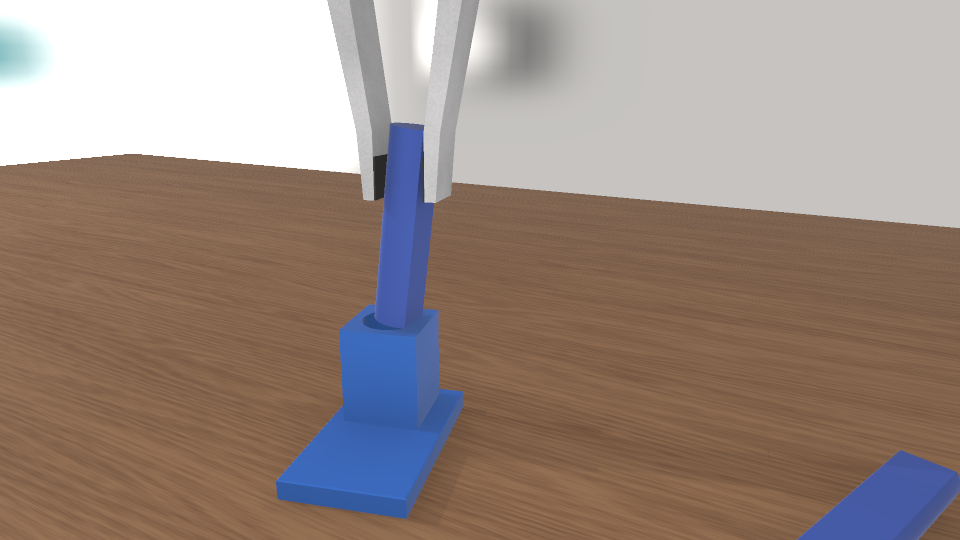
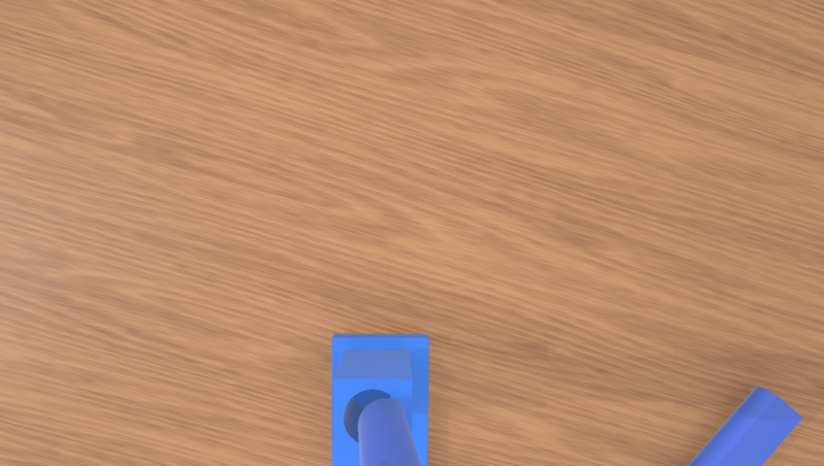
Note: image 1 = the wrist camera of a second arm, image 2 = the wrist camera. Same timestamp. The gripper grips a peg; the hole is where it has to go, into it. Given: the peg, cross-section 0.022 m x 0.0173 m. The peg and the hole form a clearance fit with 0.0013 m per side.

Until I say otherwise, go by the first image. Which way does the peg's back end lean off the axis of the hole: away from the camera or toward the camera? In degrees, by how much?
2° toward
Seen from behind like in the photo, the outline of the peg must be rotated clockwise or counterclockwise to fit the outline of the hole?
counterclockwise
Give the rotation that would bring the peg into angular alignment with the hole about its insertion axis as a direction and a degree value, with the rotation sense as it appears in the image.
anticlockwise 7 deg
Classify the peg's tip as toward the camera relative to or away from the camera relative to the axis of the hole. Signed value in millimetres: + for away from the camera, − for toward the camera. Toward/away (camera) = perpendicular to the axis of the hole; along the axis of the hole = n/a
-3.4
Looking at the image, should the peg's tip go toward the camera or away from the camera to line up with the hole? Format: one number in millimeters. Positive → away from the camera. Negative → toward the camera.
+3.4
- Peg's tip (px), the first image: (400, 317)
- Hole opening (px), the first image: (390, 319)
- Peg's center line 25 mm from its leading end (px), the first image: (405, 262)
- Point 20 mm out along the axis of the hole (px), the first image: (389, 275)
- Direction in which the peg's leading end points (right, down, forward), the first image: [-0.12, 0.95, 0.30]
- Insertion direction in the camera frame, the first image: [-0.01, 0.96, 0.28]
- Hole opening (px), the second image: (372, 417)
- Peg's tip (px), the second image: (384, 424)
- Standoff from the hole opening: 1.9 mm
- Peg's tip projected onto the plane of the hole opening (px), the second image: (384, 422)
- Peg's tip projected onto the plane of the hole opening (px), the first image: (400, 322)
